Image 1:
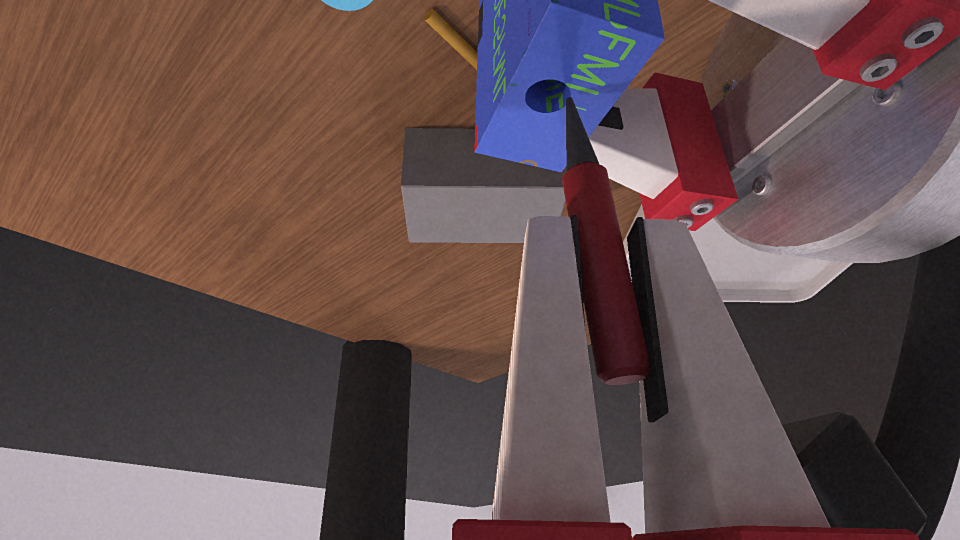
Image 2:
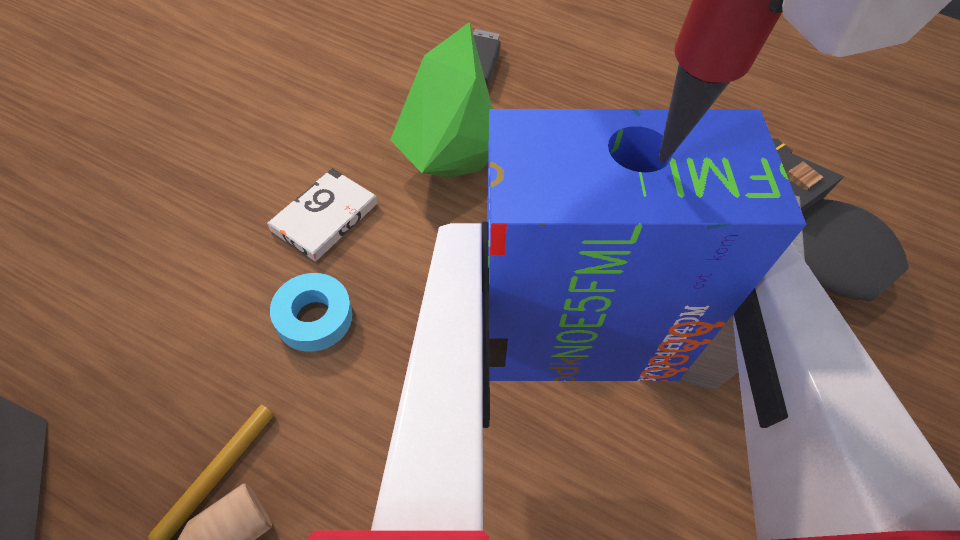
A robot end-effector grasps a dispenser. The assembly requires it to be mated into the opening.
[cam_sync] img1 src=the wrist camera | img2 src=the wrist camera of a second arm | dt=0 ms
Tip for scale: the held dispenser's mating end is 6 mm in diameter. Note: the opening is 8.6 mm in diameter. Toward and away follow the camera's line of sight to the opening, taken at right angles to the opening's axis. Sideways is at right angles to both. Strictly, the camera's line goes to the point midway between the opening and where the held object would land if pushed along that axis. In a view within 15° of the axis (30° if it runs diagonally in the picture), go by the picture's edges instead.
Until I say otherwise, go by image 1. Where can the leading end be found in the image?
[569, 99]
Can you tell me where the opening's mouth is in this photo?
[547, 96]
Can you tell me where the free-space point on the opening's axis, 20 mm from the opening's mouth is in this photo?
[551, 184]
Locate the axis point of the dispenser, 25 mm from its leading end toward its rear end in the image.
[592, 216]
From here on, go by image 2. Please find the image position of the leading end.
[663, 159]
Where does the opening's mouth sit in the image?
[640, 148]
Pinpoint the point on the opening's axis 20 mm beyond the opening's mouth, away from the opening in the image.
[687, 9]
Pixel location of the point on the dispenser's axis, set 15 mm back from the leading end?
[705, 70]
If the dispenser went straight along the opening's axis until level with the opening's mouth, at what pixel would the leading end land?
[659, 166]
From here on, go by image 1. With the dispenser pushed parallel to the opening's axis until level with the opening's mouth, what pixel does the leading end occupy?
[568, 93]
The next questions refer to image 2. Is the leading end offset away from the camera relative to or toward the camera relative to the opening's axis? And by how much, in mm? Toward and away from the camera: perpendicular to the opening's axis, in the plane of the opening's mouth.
2.2 mm toward
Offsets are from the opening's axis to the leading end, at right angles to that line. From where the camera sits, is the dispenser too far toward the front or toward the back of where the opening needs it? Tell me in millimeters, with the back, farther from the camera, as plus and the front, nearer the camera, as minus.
-2.2 mm
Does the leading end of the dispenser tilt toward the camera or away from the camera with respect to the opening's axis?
away
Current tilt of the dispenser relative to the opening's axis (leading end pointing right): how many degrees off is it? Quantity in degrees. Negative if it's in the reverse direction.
-3
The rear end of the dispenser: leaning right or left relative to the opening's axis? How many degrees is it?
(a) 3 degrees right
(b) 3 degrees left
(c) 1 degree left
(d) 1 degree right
a
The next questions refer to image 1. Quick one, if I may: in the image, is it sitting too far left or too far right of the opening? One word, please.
right
